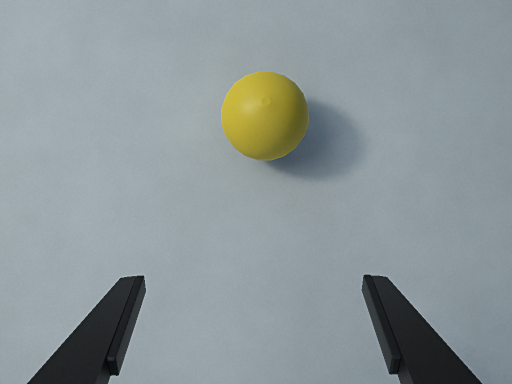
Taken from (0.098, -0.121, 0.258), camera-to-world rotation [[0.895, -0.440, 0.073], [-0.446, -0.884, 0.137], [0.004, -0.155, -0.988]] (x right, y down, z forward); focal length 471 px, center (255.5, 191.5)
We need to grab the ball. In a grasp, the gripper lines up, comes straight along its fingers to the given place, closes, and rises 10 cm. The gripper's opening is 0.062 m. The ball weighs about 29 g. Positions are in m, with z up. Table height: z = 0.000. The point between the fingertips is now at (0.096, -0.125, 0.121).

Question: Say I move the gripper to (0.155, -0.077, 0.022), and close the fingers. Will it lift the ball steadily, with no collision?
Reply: No.
